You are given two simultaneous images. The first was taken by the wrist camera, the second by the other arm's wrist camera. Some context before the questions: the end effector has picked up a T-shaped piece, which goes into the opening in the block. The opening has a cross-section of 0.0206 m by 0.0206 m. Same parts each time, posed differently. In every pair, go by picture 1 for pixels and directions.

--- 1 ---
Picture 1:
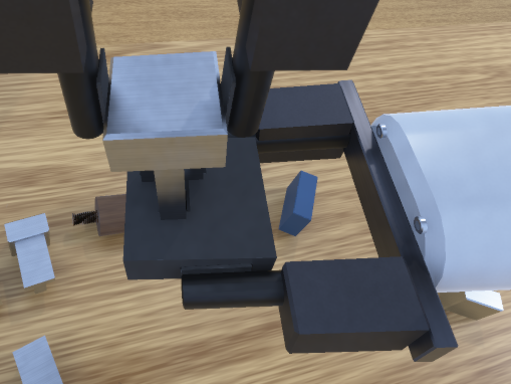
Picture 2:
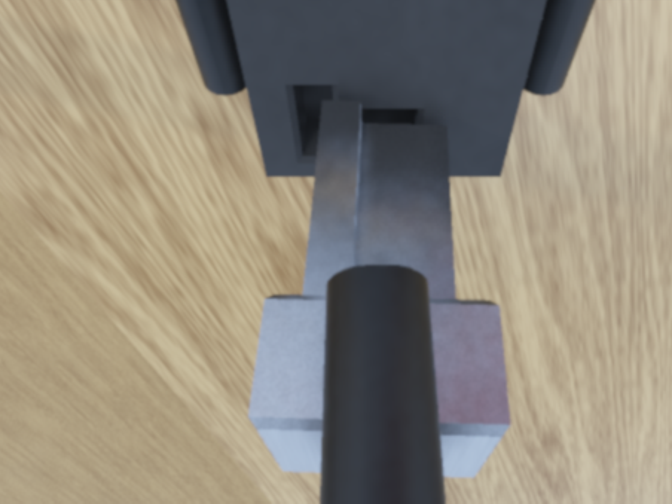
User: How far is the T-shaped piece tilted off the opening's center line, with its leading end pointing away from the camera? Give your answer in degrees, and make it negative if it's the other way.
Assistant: -2
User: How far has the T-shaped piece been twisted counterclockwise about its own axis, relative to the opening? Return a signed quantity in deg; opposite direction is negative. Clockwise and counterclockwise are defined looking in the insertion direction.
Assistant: 0
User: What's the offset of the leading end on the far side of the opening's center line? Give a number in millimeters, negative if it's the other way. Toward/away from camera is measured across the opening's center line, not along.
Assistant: -5
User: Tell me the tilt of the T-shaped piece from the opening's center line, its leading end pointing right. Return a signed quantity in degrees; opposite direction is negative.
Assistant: 2

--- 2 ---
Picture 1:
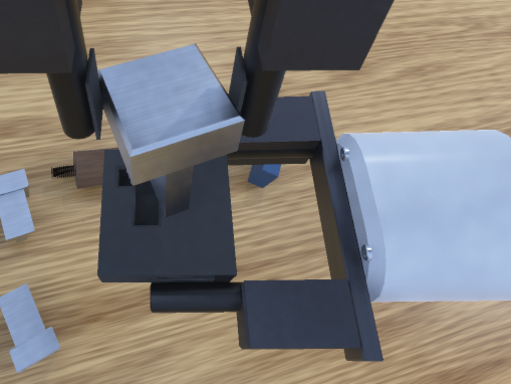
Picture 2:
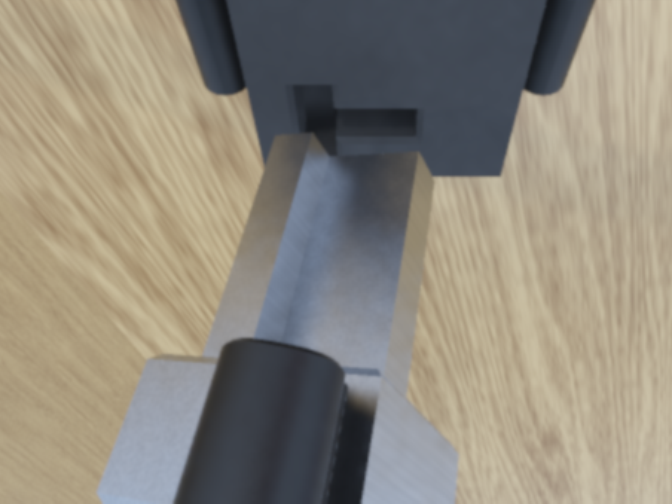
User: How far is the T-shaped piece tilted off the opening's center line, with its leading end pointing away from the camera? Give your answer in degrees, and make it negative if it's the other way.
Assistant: -10
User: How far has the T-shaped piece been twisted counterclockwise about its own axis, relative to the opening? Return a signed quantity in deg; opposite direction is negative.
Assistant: 20
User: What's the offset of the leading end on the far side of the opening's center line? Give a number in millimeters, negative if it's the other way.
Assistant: -1
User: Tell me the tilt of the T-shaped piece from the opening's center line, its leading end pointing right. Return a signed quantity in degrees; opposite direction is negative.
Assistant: 2

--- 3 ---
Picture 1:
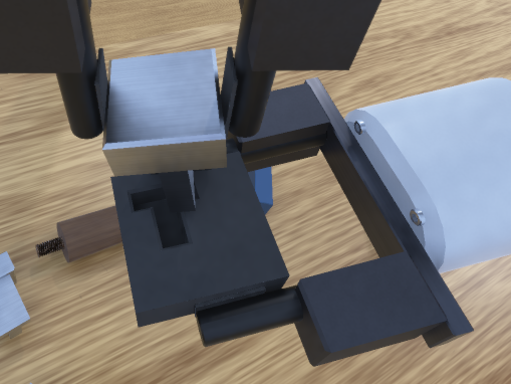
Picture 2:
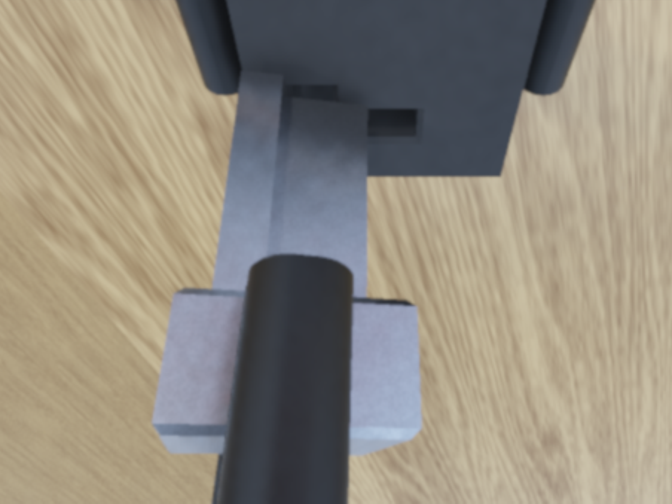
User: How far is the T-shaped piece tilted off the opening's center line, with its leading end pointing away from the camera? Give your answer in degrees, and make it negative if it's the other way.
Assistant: 2
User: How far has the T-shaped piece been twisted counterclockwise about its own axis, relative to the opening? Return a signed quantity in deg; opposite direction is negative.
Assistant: -12
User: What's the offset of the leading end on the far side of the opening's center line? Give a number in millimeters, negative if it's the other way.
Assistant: 10
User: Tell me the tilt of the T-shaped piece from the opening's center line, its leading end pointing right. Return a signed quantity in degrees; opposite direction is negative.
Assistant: 8

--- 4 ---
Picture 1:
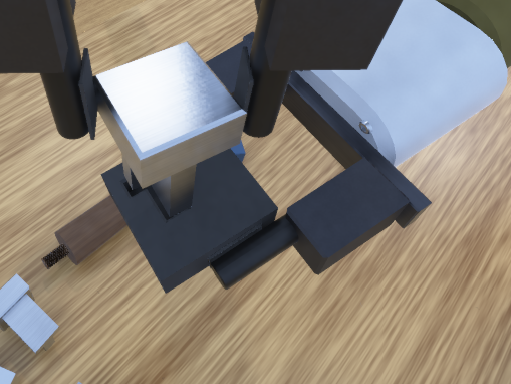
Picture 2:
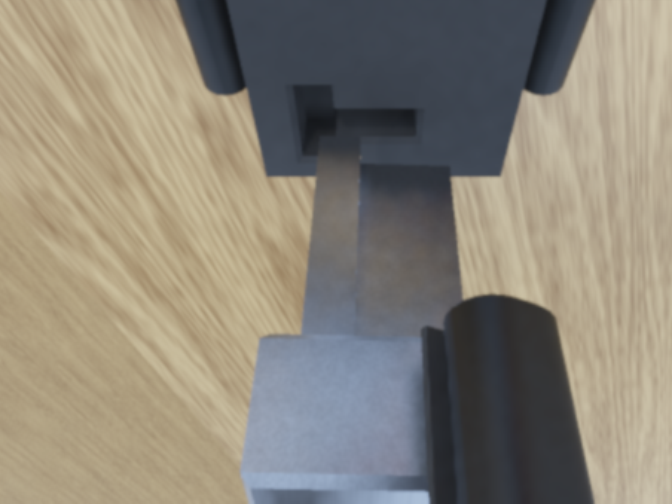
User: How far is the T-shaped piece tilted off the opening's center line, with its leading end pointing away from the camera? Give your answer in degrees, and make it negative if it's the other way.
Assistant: -3
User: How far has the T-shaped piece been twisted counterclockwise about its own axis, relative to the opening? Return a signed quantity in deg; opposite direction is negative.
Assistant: -2
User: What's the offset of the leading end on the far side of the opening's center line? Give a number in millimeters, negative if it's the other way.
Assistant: -4
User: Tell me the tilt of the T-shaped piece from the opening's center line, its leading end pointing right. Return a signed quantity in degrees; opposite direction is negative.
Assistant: -6
